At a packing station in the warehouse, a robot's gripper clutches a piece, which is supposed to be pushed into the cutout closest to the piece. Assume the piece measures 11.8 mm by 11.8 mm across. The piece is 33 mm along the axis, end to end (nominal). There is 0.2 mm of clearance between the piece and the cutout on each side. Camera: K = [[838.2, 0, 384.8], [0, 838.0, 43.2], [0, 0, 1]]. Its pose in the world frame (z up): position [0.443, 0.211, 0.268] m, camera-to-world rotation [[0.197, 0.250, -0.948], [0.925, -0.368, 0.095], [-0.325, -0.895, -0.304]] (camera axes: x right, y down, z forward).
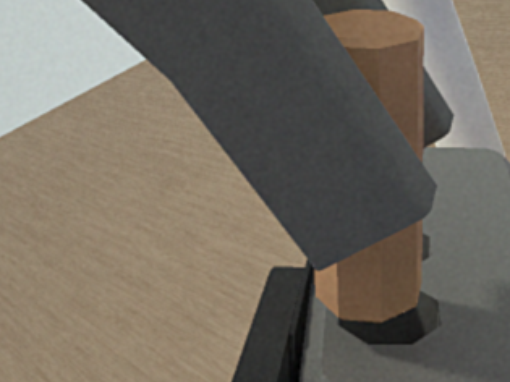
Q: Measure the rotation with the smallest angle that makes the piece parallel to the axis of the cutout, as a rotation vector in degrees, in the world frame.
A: [-1, -1, 0]

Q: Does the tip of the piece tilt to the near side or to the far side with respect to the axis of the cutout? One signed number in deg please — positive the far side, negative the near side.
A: 1

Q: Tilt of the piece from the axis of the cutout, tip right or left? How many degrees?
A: right, 1 degree

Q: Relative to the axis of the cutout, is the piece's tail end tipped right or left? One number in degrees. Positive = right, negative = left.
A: -1

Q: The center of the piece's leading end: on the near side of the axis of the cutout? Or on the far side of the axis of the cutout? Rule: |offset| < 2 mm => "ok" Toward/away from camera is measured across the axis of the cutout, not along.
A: ok

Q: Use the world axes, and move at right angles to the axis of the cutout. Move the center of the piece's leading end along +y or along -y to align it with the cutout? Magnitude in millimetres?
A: +y, 2.3 mm

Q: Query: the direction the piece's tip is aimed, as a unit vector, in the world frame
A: [-0.06, -0.31, -0.95]

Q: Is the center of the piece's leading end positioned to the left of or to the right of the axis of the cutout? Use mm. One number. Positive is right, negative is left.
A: -2.4

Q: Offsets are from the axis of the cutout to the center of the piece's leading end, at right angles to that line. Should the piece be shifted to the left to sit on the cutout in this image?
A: No

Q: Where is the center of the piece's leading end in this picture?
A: [369, 294]

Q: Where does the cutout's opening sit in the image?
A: [389, 312]

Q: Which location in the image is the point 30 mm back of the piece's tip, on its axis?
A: [366, 54]

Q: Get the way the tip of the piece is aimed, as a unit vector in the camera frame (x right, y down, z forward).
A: [0.01, 0.95, 0.31]

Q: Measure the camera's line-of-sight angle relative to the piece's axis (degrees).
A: 55 degrees

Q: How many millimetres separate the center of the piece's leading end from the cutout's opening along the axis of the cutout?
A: 3.1 mm
